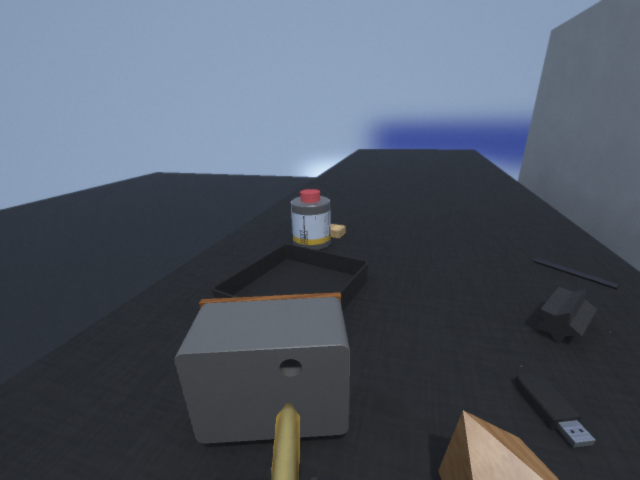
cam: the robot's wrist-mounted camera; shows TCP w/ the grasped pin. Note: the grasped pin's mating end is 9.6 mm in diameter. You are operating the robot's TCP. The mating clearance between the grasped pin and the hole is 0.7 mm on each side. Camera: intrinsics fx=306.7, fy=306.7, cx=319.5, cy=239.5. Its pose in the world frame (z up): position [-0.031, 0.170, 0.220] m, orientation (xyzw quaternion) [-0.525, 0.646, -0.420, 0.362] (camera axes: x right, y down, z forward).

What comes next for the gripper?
It's lined up and straight, so guide it straight in.
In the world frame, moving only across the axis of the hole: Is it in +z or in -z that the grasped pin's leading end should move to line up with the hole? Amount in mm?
0 mm
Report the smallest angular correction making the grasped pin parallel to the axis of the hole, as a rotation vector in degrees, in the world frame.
[0, 0, 0]
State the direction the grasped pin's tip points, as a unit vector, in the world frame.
[0.99, -0.14, 0.00]
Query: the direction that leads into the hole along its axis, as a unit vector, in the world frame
[0.99, -0.14, 0.00]
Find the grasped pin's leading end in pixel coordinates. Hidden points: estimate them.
[288, 406]
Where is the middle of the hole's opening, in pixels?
[290, 367]
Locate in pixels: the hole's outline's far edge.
[290, 376]
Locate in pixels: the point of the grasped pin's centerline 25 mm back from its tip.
[285, 468]
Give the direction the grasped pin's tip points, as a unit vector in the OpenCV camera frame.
[-0.05, -0.38, 0.92]
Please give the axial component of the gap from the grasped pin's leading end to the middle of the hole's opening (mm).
21 mm
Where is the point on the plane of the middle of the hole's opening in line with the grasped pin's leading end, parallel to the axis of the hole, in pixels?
[290, 368]
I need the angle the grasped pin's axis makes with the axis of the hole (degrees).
0°
